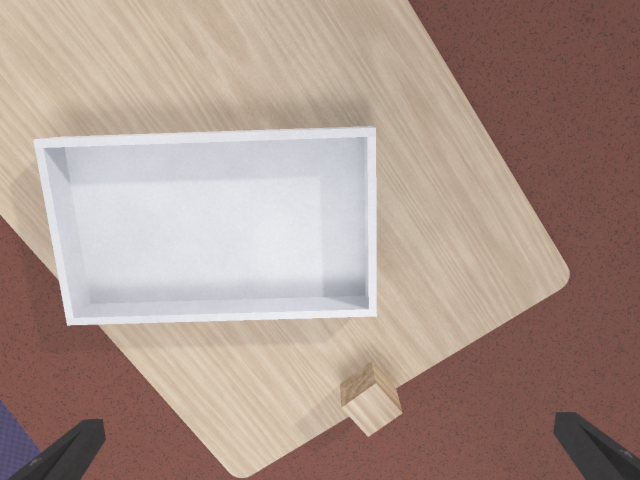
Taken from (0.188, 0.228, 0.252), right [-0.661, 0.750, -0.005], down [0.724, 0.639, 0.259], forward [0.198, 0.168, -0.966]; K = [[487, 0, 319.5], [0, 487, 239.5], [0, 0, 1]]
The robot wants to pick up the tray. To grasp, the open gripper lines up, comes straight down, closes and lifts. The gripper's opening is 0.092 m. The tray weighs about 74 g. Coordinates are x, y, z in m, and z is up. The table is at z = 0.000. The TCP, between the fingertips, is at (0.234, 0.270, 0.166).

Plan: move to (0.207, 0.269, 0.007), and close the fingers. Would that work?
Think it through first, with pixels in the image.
Open fingertips: (267, 195) and (448, 191)
Their height above the table: 0.007 m
Way in: clear.
The fingers overlap it by 0.014 m from their tips.
Width at the pads: 0.003 m
Once gripped, the pads press on it head-on.
Weight: about 74 g
Center of mass: (219, 224), 0.079 m horizontally from the middle of where it's gripped
The pads can hold that.
Answer: Yes.

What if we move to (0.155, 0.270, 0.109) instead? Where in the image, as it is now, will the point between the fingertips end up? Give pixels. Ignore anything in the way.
(508, 121)

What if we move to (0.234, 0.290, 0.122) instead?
(375, 370)
